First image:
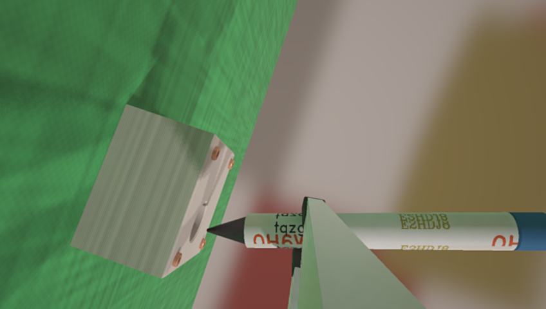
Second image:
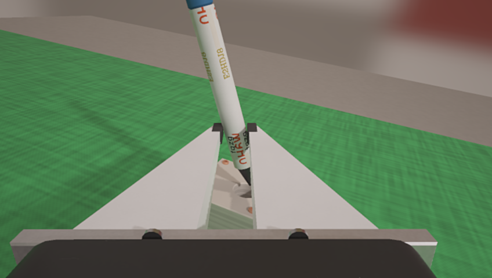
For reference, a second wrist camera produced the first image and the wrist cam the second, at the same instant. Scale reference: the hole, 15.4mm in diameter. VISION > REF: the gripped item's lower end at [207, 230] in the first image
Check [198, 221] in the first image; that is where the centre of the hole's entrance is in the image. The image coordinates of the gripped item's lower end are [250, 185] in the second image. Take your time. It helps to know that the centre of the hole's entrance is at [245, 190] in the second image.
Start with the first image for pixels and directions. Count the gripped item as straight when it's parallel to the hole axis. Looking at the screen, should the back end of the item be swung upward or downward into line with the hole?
downward
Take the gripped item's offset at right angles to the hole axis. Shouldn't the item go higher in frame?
Yes
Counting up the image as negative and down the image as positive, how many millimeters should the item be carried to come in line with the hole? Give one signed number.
-1.9 mm
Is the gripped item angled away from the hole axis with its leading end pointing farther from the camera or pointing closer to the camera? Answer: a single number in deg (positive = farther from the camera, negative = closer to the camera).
11.5
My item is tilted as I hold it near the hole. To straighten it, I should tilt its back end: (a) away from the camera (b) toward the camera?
a
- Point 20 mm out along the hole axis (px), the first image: [249, 239]
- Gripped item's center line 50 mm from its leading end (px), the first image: [342, 230]
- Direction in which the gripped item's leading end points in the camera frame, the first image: [-0.99, 0.03, 0.15]
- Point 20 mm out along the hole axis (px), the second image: [250, 162]
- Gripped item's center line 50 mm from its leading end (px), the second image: [229, 110]
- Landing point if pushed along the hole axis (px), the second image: [249, 190]
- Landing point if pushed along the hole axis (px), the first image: [197, 226]
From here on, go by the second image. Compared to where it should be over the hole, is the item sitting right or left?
right
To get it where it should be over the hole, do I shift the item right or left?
left
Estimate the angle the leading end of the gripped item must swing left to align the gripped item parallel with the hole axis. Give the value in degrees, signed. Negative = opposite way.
21.0
